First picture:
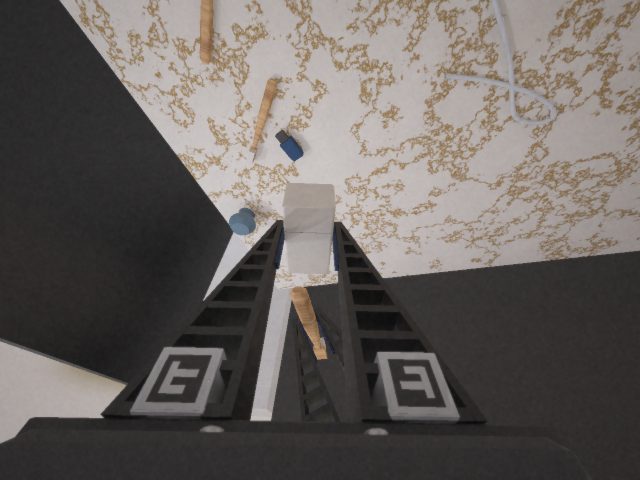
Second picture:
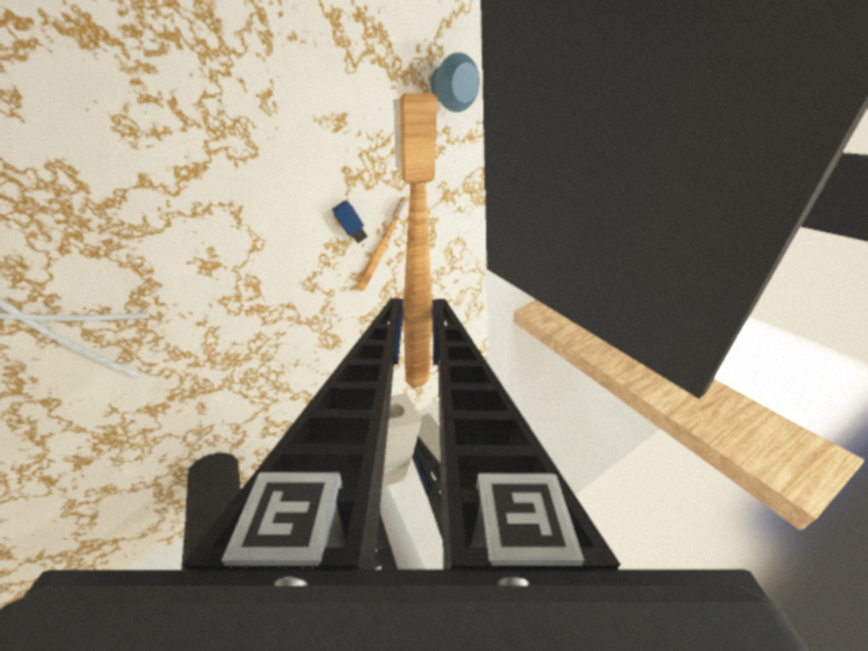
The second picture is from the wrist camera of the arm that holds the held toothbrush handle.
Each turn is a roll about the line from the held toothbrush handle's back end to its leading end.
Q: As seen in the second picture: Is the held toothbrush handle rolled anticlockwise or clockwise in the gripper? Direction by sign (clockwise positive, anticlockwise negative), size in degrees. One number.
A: -24
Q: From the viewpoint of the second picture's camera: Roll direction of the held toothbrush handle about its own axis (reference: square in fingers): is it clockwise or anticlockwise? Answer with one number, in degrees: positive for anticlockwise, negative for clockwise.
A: 24
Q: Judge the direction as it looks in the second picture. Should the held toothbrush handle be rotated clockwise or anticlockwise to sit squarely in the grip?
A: clockwise
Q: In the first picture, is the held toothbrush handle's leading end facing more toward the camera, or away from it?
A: toward
